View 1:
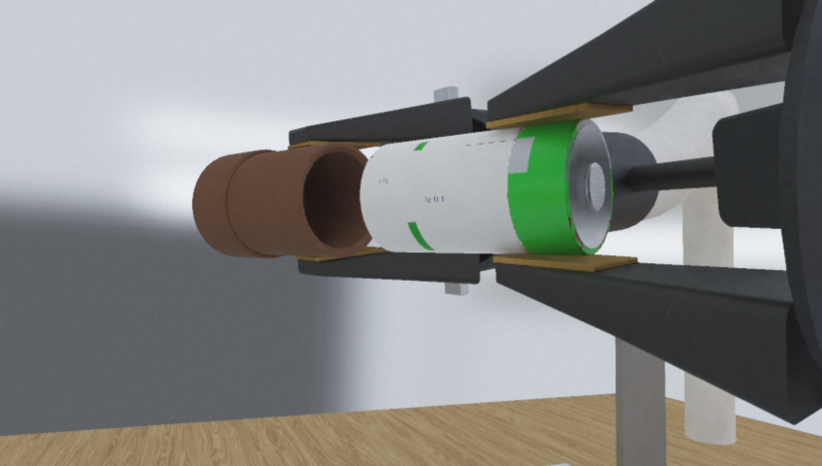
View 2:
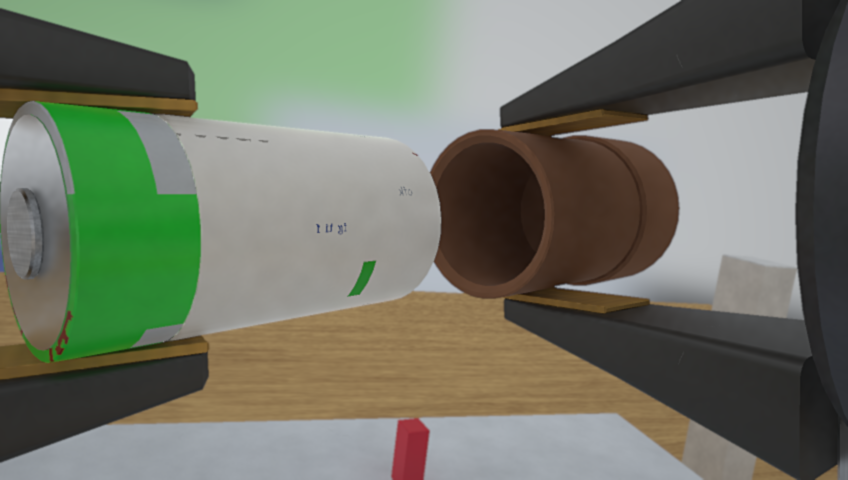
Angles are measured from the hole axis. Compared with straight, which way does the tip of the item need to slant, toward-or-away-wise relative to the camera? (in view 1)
Away from the camera
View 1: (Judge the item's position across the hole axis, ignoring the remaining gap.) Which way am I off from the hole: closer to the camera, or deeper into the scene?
Closer to the camera.
